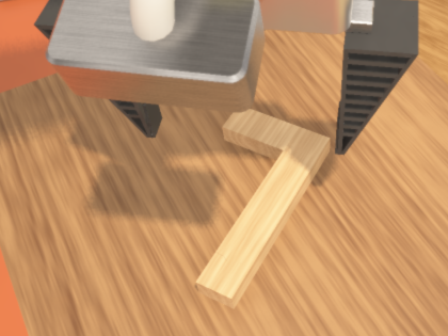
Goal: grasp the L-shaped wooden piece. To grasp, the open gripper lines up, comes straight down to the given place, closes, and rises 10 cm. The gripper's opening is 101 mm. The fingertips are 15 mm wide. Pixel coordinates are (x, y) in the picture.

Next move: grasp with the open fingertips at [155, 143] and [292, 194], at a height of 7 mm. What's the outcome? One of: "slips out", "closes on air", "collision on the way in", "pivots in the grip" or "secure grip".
collision on the way in
